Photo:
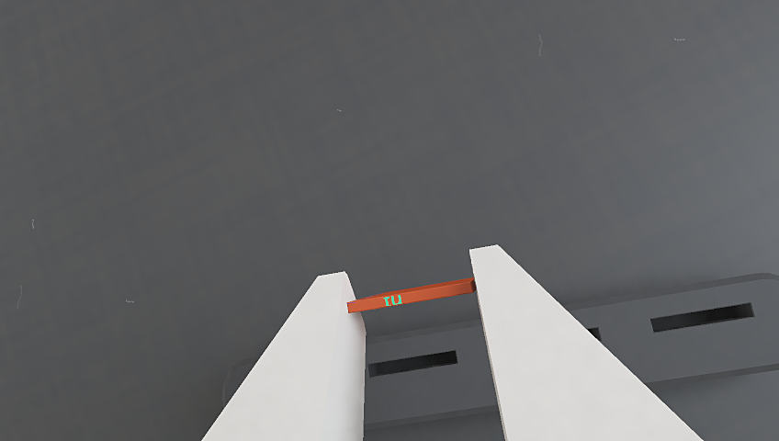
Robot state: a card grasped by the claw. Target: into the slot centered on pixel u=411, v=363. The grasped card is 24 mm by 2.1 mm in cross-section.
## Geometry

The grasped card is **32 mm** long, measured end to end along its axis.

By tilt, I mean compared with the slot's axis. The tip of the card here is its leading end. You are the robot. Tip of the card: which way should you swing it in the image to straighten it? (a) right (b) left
b
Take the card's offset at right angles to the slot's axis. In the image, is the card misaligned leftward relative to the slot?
No
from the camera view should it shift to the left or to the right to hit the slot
to the left
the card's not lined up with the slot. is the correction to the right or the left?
to the left
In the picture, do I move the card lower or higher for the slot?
Move it lower in the picture.
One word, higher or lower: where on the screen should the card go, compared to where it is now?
lower
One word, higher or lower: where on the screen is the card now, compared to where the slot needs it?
higher
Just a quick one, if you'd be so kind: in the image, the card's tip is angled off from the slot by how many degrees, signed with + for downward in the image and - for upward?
-7°
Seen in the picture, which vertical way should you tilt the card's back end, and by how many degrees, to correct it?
Up, 7°
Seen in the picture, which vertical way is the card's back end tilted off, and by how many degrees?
Down, 7°
